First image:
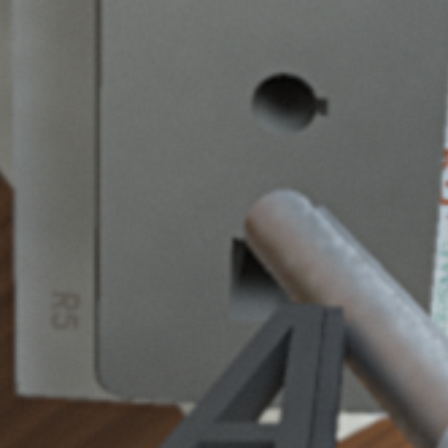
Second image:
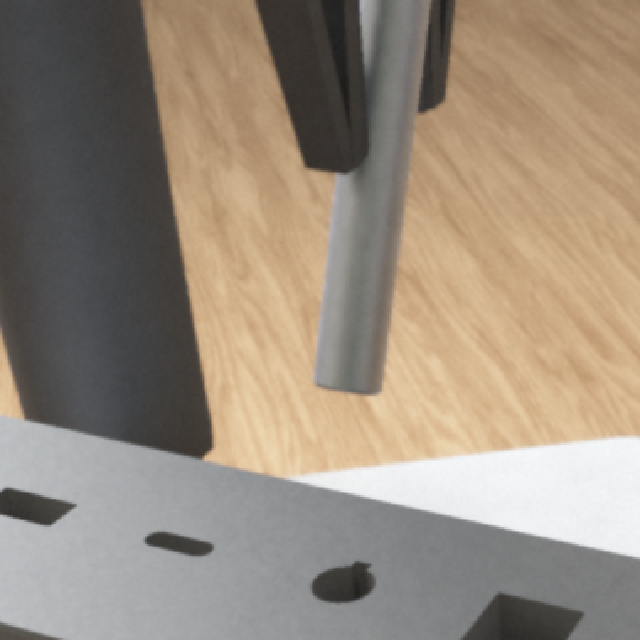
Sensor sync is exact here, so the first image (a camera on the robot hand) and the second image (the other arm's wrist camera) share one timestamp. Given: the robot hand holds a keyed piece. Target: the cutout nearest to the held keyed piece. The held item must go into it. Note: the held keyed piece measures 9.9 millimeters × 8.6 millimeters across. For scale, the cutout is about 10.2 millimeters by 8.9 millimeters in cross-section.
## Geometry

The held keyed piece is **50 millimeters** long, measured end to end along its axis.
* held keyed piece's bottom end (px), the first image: [276, 221]
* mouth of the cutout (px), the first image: [284, 104]
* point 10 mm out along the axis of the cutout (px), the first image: [278, 133]
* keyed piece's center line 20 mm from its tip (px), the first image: [345, 300]
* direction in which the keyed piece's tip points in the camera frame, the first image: [-0.44, -0.32, 0.84]
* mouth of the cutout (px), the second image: [343, 584]
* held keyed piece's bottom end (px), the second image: [347, 391]
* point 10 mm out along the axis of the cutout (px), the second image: [335, 522]
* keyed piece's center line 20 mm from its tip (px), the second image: [366, 225]
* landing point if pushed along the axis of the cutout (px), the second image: [369, 583]
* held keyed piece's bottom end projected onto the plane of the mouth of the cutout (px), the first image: [295, 126]
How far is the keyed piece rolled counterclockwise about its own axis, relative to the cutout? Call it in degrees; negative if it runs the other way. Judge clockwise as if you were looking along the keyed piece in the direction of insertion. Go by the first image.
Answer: 4
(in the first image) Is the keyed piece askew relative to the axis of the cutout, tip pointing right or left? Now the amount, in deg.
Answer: 26° left
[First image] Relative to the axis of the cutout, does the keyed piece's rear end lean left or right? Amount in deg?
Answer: 26° right
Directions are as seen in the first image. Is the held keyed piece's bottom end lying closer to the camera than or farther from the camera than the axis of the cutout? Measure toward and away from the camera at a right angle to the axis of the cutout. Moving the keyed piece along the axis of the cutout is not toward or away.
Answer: farther
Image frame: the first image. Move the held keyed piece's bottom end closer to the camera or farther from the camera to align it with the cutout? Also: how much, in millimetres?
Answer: 3 mm closer
